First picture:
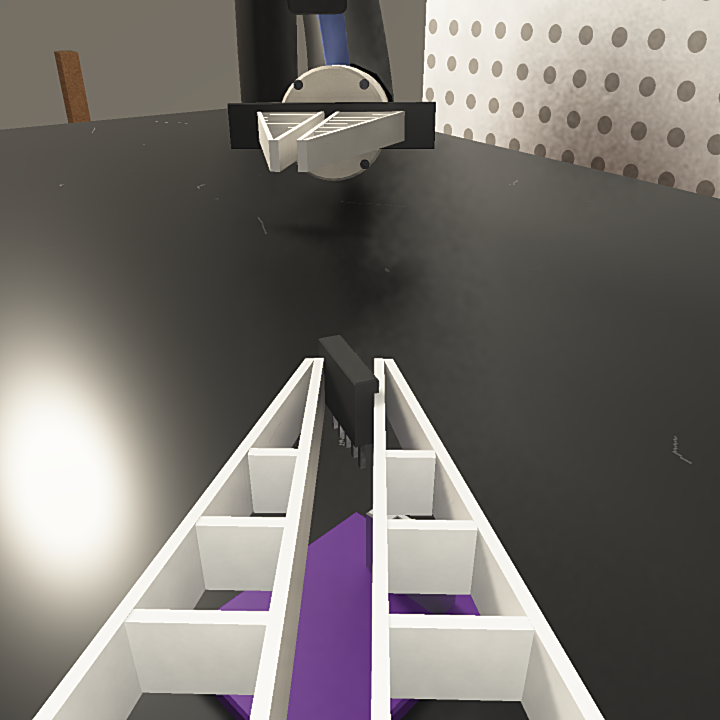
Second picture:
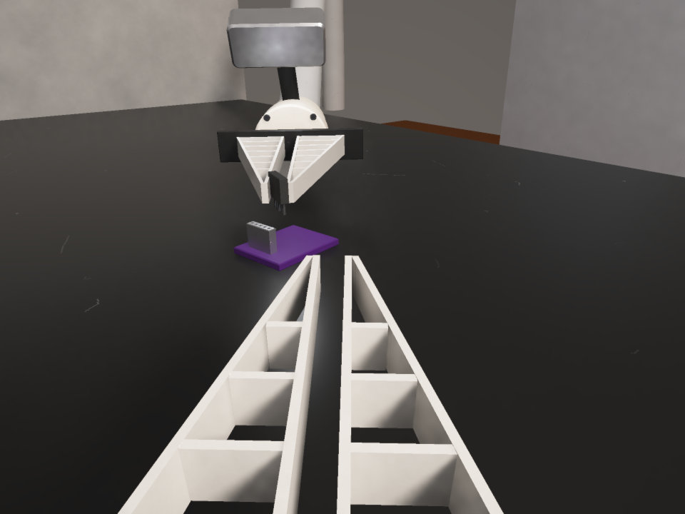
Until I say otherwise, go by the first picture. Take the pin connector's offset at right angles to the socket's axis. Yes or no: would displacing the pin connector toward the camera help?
Yes
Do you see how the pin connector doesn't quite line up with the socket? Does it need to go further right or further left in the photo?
It needs to go further right.
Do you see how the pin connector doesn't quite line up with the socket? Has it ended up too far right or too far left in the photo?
It's ended up too far left.
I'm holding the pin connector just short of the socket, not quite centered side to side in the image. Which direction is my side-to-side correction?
Rightward.
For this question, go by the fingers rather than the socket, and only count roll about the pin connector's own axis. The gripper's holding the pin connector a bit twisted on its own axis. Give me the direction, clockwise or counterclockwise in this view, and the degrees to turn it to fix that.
Clockwise, 24°
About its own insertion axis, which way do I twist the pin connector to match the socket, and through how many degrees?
Counterclockwise, through 24 degrees.
